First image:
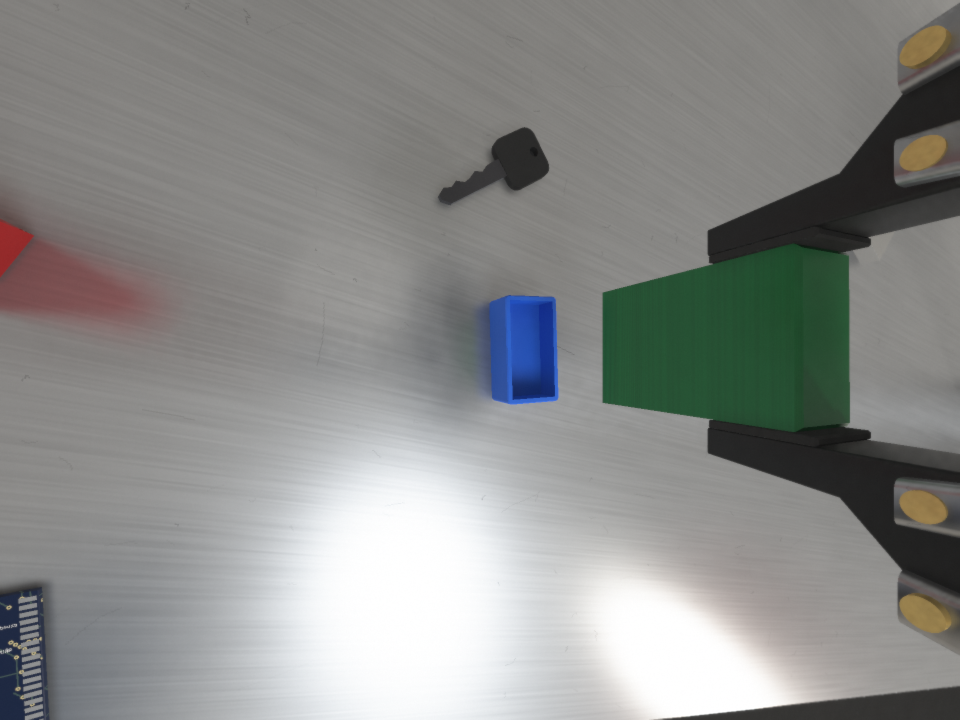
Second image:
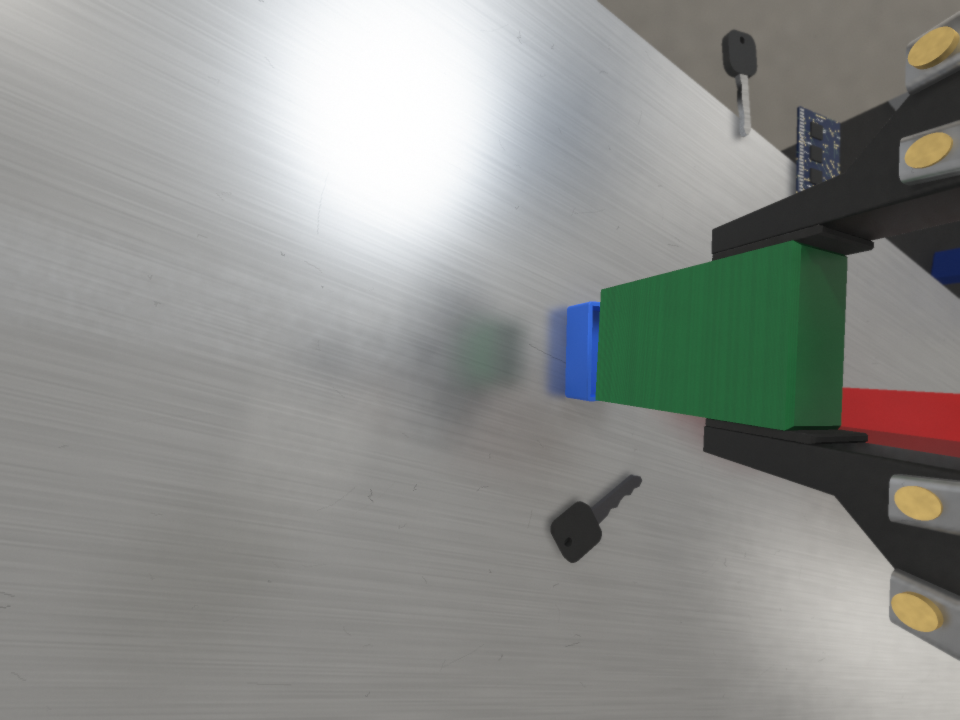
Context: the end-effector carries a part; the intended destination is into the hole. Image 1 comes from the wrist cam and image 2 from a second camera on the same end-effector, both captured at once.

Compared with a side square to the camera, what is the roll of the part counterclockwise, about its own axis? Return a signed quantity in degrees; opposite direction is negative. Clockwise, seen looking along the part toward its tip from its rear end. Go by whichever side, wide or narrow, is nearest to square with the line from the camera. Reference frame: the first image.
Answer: -3
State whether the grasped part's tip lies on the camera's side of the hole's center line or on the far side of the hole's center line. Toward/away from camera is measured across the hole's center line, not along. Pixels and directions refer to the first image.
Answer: far side
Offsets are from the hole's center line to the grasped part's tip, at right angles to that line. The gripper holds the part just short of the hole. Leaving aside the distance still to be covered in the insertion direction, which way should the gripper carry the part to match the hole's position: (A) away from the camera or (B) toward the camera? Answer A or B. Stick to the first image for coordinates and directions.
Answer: B
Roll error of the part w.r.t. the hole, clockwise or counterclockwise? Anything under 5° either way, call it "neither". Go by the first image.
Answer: neither
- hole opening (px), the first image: (533, 349)
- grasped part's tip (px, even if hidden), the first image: (621, 348)
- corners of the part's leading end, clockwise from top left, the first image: (602, 296), (638, 298), (638, 397), (603, 399)
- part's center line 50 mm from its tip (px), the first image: (788, 340)
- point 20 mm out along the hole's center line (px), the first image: (562, 347)
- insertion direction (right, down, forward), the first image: [-0.36, 0.00, 0.93]
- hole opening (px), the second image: (609, 352)
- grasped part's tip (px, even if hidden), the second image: (617, 346)
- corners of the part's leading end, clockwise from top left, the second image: (601, 293), (637, 298), (632, 397), (595, 396)
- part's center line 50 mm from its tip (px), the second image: (783, 339)
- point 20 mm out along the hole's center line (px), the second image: (647, 350)
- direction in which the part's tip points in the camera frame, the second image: [-0.36, 0.00, 0.93]
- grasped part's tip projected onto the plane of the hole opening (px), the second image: (571, 348)
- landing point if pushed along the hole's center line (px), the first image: (575, 350)
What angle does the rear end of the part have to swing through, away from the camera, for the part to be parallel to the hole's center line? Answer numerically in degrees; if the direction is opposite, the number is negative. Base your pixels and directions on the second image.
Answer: 0
